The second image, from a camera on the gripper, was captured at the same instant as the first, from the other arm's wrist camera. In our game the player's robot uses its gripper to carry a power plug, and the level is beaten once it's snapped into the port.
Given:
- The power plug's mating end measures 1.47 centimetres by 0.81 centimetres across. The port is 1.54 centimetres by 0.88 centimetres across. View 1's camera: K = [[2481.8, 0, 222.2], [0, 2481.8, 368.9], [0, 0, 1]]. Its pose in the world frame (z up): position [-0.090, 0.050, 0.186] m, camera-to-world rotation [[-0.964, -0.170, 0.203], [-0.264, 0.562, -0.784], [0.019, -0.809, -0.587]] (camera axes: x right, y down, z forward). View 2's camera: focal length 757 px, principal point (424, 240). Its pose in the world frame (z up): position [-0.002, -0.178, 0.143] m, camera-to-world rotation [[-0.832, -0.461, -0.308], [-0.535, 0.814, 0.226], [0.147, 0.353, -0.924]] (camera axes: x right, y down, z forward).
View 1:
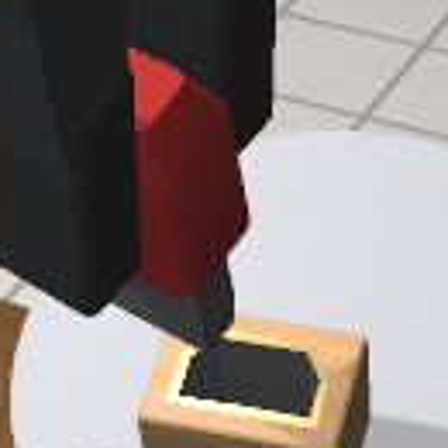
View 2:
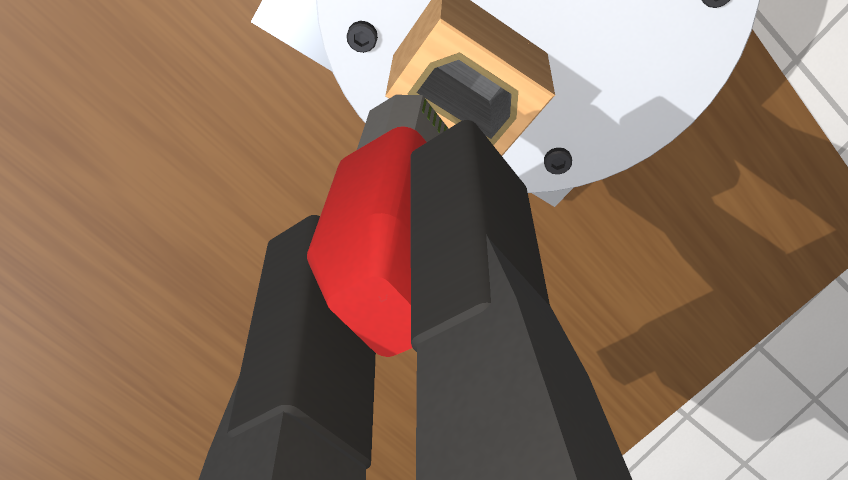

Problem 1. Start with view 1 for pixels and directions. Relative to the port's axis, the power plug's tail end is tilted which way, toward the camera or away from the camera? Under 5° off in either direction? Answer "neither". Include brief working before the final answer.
Tip at (175, 300)
20 mm back along its center line: (147, 194)
If it were straight, that would be at (157, 186)
The difference has a component of 6.4 px toward the camera
At about 7.65 px/mm, that's 6.4 / 7.65 = 0.8 mm
Its tail end leans asin(0.8 / 20) = 2° that way, so its tip points away from the camera
=> neither
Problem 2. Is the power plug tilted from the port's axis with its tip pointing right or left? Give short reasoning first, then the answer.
Tip at (175, 300)
20 mm back along its center line: (147, 194)
If it were straight, that would be at (157, 186)
The difference has a component of 10.5 px left
At about 9.78 px/mm, that's 10.5 / 9.78 = 1.1 mm
Its tail end leans asin(1.1 / 20) = 3° that way, so its tip points right
=> right
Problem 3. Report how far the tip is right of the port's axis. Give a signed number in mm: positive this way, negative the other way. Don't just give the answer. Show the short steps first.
Tip at (175, 300), port at (252, 375)
Gap along the axis ≈ 15.9 mm
Pushed straight in, it lands at (187, 381)
Its miss has a component of 65.2 px left
Scale that way ≈ 8.76 px/mm
Offset = 65.2 / 8.76 = 7.4 mm
=> -7.4
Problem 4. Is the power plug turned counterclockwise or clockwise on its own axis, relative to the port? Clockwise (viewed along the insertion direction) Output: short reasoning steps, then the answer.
Across its tip, its midline runs from (153, 327) to (196, 273)
Matched to the port, that would run from (165, 331) to (184, 269)
So it's rolled about 20° clockwise
=> clockwise
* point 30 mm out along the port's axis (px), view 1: (234, 214)
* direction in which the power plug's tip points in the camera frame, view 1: [0.12, 0.52, 0.85]
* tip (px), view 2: (421, 133)
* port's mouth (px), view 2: (469, 96)
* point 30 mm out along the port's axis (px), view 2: (468, 200)
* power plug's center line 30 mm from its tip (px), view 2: (392, 267)
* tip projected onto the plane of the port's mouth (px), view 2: (426, 84)
